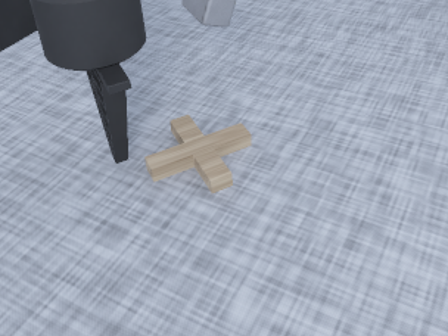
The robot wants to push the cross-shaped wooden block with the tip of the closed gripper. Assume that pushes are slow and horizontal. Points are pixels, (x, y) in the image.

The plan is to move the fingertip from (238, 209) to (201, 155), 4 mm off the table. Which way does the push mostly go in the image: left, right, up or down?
up

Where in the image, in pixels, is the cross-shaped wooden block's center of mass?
(199, 151)

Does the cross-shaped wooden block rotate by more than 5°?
No.
